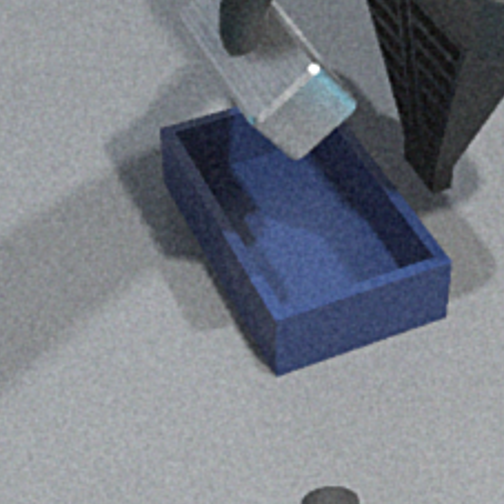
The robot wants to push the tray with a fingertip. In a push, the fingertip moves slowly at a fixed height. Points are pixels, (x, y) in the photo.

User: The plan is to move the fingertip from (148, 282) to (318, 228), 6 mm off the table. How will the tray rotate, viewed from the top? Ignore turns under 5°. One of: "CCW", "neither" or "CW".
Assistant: neither
